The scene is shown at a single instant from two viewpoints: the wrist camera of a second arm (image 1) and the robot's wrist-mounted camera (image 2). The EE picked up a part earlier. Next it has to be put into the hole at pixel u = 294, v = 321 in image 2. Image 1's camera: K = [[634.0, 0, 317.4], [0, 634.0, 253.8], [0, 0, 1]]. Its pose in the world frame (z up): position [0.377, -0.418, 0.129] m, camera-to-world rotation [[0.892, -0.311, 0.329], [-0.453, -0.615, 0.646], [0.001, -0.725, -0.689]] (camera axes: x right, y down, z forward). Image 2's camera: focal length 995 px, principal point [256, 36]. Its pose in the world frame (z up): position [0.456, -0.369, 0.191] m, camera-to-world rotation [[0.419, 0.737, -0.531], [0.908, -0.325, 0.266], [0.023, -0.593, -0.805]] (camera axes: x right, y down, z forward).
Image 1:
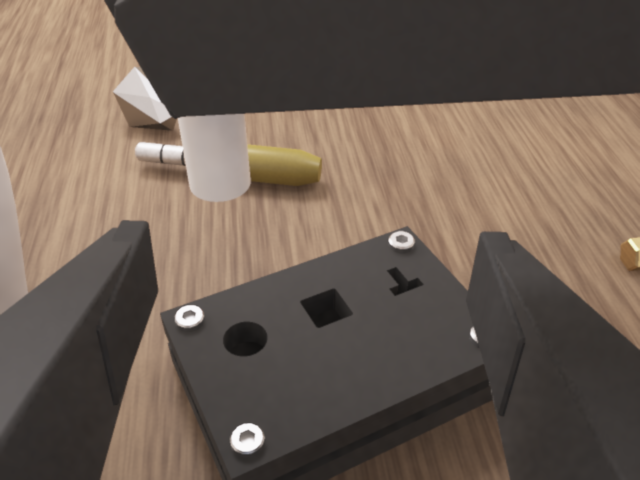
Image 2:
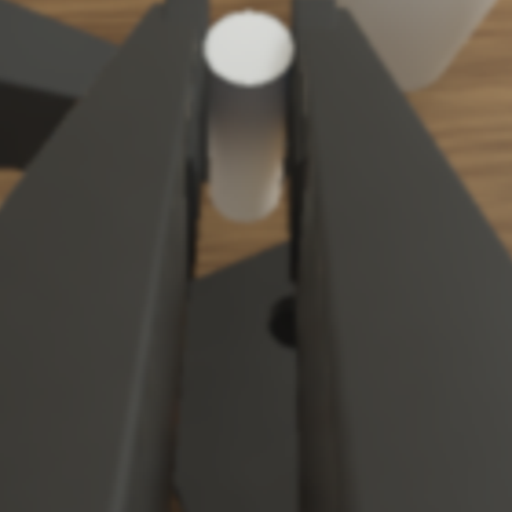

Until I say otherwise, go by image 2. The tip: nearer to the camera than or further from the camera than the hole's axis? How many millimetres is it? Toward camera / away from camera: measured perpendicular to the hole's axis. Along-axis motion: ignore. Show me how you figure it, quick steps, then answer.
Image 2: tip at [244, 190], hole at [294, 321]
Image 1: tip at [220, 182], hole at [245, 338]
Let g be the gap along the axis, d the offset away from image 2's camera, and s the offset to the right in image 2
s ≈ -9.5 mm
In image 2 it looks 15.9 mm out along the axis: 0.35 g + 0.93 d + 0.07 s = 15.9
In image 1 it looks 24.5 mm out along the axis: 0.63 g + 0.18 d + 0.75 s = 24.5
Solving: g = 50.5 mm, d = -1.2 mm
Final answer: 1.2 mm nearer
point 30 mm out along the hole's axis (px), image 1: [233, 238]
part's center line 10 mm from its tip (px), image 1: [212, 127]
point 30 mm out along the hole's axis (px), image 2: [305, 250]
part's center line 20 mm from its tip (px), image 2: [247, 113]
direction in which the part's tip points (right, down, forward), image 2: [-0.02, 0.59, 0.80]
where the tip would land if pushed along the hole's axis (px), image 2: [240, 323]
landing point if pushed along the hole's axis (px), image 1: [245, 374]
